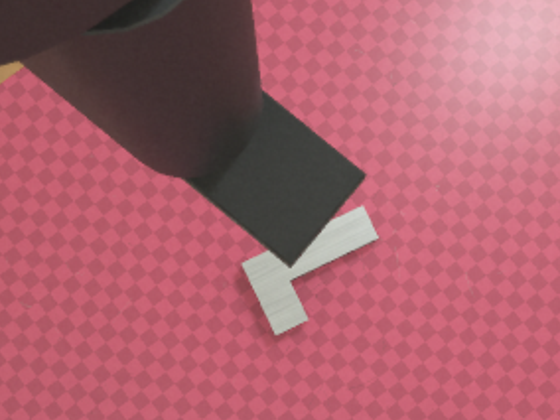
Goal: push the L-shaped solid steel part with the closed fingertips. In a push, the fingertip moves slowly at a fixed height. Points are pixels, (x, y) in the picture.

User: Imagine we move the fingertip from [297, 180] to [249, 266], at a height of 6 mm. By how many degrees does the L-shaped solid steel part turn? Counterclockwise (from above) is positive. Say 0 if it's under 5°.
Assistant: 12
